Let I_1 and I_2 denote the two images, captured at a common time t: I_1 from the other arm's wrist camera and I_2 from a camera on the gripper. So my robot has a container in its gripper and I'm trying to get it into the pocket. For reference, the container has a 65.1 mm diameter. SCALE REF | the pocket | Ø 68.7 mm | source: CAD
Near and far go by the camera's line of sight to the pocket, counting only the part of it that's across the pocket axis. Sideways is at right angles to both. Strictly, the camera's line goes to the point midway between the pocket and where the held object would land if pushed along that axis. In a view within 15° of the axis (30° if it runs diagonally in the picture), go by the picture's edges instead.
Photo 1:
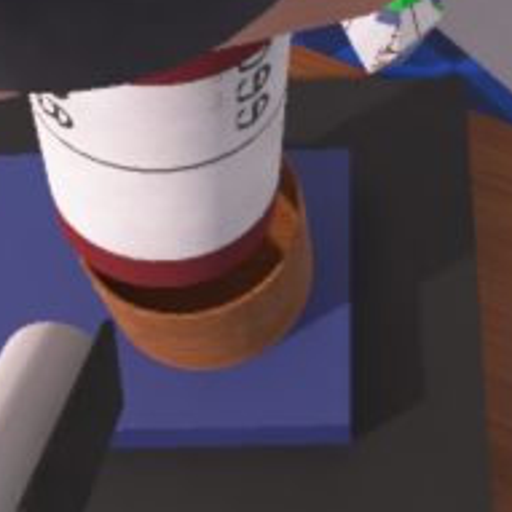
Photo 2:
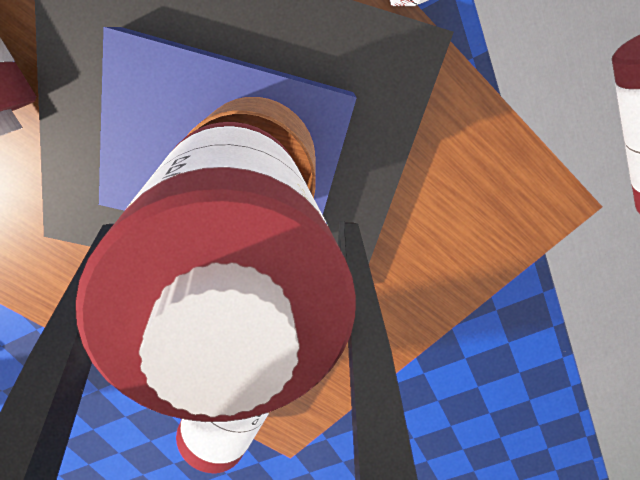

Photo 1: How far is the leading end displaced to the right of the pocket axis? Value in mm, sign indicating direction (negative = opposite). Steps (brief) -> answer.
Leading end at (168, 196), pocket at (189, 211)
Gap along the axis ≈ 11.9 mm
Pushed straight in, it lands at (175, 214)
Its miss has a component of 13.3 px to the left
Scale that way ≈ 3.26 px/mm
Offset = 13.3 / 3.26 = 4.1 mm
Answer: -4.1
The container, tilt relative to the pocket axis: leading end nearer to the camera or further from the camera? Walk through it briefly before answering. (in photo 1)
If it were straight, the container would be seen about 31° from end-on
It's seen about 34° from end-on
Its back end leans 34 - 31 = 3° further from the camera, so its leading end points nearer to the camera
Answer: Nearer
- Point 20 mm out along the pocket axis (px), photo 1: (177, 180)
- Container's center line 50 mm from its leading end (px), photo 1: (161, 90)
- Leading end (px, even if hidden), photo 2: (233, 190)
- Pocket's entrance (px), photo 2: (245, 183)
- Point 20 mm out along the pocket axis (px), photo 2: (239, 197)
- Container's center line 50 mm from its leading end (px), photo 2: (230, 227)
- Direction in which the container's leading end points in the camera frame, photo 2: [-0.17, -0.39, 0.91]
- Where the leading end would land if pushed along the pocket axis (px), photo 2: (237, 182)
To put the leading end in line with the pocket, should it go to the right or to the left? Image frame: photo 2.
Right
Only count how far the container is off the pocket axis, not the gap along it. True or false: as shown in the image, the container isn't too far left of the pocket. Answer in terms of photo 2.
False
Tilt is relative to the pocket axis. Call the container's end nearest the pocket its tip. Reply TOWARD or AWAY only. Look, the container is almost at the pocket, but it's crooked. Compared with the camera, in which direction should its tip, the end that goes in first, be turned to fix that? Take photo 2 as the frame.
TOWARD
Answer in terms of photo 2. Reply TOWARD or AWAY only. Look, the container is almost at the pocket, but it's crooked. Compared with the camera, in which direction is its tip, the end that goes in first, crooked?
AWAY
